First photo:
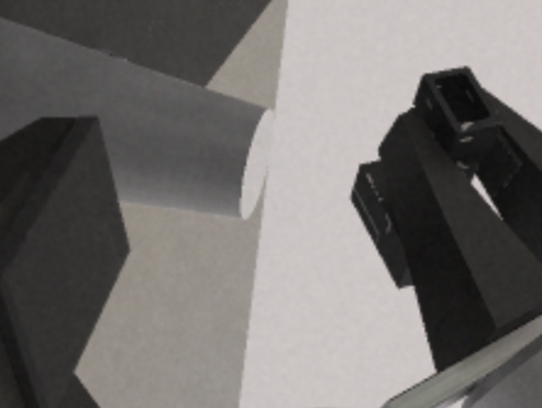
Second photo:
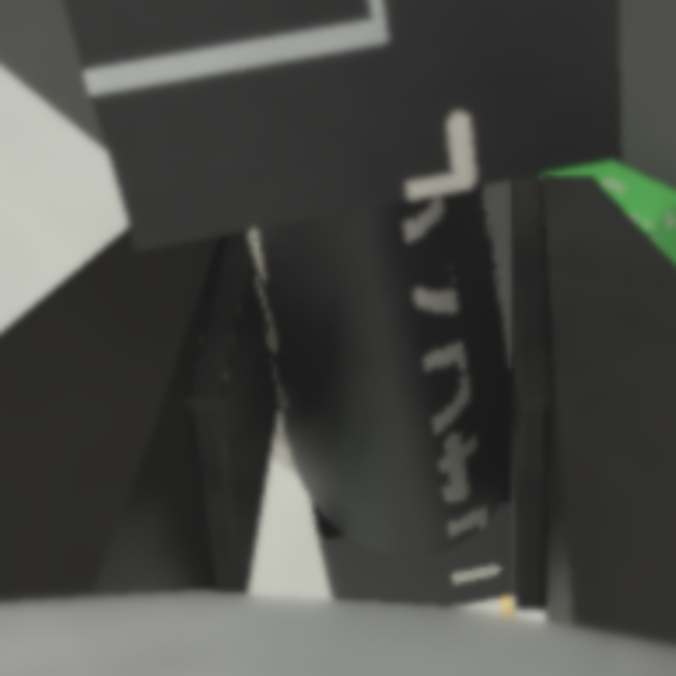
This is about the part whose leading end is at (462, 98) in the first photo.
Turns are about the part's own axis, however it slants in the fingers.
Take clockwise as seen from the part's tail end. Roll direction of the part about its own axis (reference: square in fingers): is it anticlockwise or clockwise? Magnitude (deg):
Anticlockwise, 11.9°
